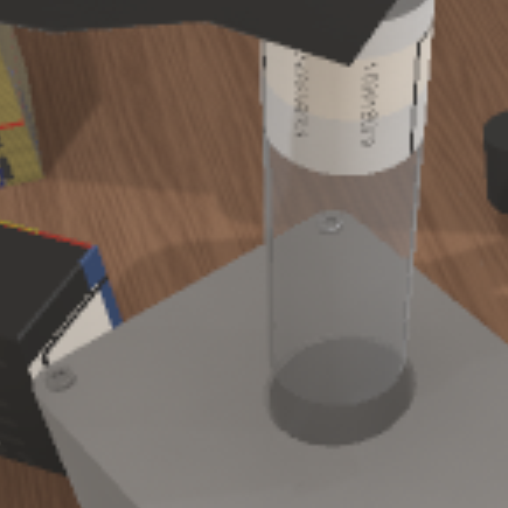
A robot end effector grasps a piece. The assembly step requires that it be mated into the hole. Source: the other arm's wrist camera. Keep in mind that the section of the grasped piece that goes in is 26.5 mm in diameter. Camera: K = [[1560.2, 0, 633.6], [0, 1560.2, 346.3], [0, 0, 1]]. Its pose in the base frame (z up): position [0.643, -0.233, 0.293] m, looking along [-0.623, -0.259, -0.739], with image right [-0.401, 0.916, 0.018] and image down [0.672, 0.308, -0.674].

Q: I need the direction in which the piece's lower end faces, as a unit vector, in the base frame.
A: [0.03, -0.14, -0.99]
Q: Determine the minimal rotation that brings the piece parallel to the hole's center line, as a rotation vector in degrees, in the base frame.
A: [8, 2, 0]
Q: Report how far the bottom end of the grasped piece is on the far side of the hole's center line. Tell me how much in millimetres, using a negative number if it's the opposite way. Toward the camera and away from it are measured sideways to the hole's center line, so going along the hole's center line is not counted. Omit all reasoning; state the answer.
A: +1
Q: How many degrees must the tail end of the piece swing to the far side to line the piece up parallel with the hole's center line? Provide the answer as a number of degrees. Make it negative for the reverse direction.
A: +4
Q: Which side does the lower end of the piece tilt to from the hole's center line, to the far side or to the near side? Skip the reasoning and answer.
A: Far side
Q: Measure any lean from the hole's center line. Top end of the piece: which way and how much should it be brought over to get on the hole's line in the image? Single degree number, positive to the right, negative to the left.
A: -8°
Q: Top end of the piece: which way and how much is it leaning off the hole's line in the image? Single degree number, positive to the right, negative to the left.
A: 8°
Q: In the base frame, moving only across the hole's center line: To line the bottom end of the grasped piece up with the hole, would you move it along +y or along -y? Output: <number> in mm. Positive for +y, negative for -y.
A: 0
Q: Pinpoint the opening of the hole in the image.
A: (340, 387)
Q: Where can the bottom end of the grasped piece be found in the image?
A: (337, 355)
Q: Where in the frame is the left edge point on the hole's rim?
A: (268, 401)
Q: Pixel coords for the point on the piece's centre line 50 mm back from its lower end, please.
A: (342, 168)
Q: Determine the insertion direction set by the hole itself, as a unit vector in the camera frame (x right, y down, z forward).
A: [-0.02, 0.67, 0.74]
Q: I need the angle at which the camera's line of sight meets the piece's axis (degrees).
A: 40°
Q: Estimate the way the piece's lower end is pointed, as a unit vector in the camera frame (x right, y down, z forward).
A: [-0.16, 0.65, 0.75]
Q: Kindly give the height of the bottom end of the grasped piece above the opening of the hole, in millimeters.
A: 8 mm
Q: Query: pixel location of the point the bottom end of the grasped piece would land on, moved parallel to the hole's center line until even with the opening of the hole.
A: (342, 382)
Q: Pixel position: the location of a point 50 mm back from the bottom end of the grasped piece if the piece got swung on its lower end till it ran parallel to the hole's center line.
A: (301, 160)
